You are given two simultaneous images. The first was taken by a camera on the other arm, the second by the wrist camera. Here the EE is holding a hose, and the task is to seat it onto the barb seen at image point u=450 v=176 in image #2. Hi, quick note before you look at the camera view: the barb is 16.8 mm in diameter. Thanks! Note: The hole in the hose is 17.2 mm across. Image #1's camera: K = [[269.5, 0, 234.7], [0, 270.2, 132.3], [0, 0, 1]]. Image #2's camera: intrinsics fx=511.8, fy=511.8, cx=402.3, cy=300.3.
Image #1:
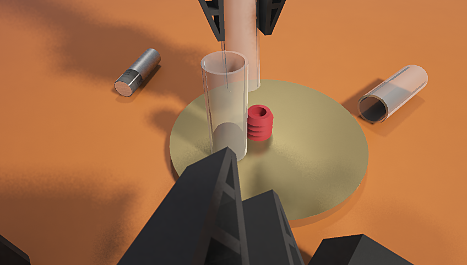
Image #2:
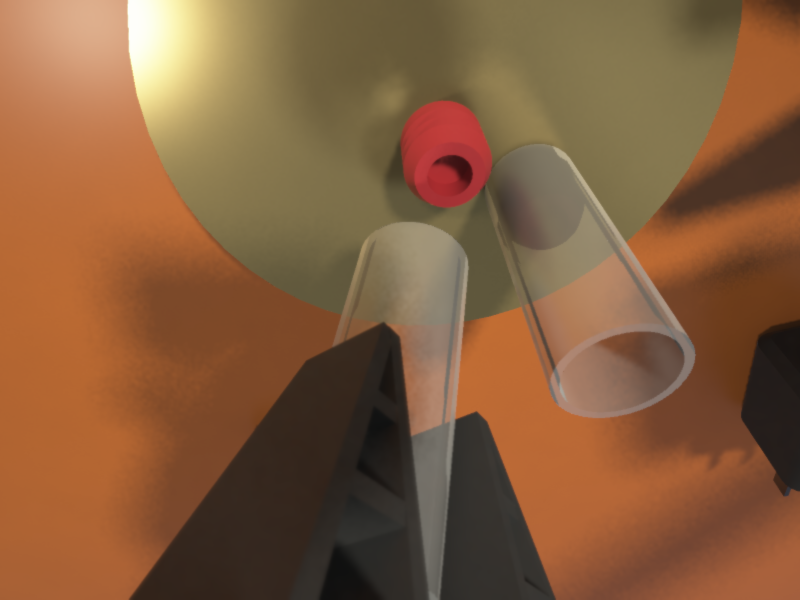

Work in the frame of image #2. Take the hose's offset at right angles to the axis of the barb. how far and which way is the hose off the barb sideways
9 mm left
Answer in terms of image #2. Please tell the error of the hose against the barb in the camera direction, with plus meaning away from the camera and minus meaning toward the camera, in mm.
+11 mm
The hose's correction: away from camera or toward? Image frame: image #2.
Toward the camera.
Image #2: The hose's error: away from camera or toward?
Away from the camera.
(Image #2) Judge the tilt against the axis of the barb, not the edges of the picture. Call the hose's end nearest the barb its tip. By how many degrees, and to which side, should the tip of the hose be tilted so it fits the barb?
12° to the left
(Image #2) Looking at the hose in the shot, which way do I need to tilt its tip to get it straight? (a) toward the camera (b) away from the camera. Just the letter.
b
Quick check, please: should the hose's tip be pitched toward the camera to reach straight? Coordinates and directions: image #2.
No
